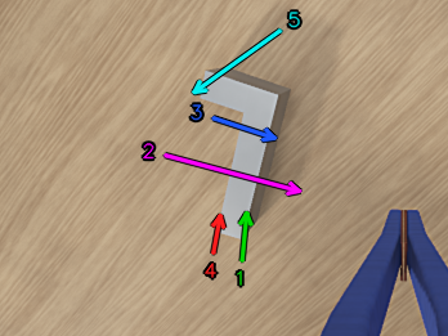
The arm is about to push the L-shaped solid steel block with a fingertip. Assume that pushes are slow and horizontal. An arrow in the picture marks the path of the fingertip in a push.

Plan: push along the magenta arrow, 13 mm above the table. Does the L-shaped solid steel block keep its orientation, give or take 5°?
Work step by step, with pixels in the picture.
The push goes from (165, 155) to (299, 191).
In the picture, it goes mostly right.
The center of mass is at (250, 146).
The push's line passes below the center of mass.
Pushing right, below the center of mass, turns it counterclockwise.
Answer: No
